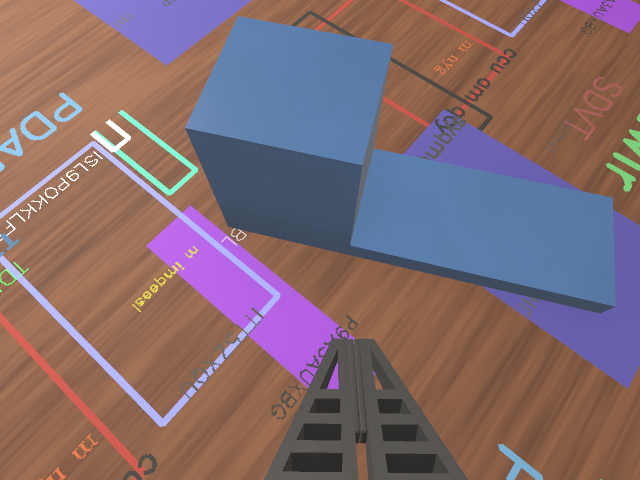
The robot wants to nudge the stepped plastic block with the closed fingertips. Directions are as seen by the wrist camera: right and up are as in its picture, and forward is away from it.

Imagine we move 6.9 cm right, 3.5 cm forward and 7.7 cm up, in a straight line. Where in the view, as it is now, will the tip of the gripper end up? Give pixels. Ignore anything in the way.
[521, 126]

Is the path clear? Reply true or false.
true

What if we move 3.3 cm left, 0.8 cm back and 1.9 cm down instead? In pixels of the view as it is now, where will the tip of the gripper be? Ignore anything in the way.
[241, 415]

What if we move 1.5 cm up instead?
[352, 294]

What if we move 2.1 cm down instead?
[352, 411]
